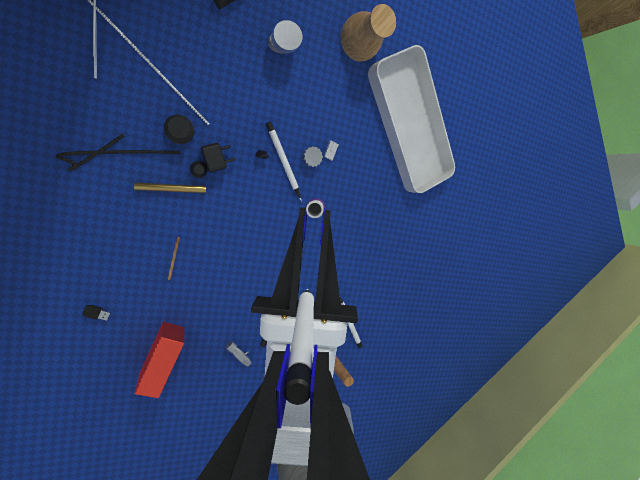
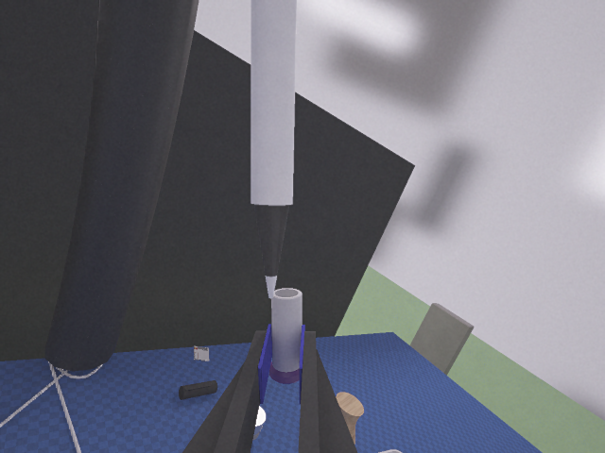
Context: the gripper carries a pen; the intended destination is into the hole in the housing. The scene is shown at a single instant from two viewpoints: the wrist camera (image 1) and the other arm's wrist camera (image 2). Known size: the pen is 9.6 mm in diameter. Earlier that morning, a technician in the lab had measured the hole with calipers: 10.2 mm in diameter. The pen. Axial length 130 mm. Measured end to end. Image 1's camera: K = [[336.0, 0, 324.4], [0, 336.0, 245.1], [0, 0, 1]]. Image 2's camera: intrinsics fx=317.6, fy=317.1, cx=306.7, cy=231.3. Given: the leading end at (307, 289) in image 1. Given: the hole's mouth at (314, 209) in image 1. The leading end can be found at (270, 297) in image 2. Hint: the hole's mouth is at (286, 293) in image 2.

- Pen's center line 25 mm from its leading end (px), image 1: (306, 300)
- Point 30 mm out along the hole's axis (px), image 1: (313, 211)
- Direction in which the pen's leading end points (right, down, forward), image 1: [-0.03, -0.14, 0.99]
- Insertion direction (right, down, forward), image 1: [0.00, -0.15, 0.99]
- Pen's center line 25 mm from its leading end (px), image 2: (272, 194)
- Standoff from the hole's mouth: 20.1 mm
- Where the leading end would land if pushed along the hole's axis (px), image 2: (272, 372)
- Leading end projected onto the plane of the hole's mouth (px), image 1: (308, 282)

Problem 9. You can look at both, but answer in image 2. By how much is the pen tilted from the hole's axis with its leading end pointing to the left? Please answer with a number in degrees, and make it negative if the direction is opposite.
1

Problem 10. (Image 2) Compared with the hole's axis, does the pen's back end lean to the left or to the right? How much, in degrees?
1 degree right

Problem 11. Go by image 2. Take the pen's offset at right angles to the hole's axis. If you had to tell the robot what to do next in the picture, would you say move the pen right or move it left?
I'd say move it right.

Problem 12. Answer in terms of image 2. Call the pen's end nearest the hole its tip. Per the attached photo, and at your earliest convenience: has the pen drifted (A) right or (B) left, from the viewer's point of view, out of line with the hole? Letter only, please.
B

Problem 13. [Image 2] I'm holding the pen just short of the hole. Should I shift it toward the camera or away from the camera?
I should shift it away from the camera.

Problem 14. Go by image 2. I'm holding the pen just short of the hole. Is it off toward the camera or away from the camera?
It's off toward the camera.
